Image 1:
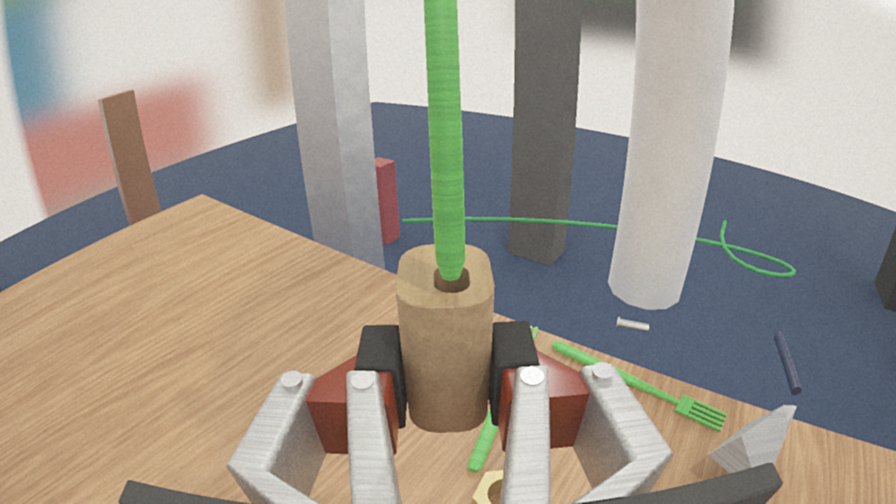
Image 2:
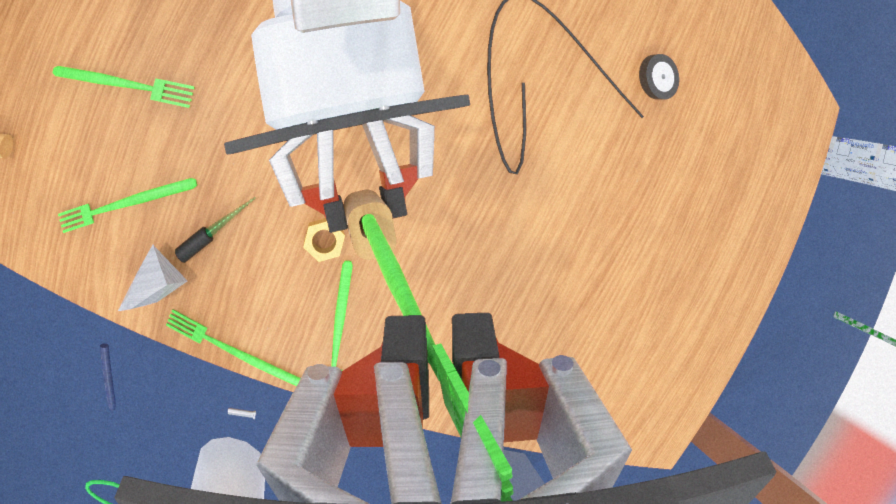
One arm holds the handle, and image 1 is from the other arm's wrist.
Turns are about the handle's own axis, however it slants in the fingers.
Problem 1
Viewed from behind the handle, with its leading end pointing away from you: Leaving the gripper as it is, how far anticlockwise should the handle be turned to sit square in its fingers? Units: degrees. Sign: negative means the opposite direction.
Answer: -7
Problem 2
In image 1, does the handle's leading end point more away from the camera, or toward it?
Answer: Away
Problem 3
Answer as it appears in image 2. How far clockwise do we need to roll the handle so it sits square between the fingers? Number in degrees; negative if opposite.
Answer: 7
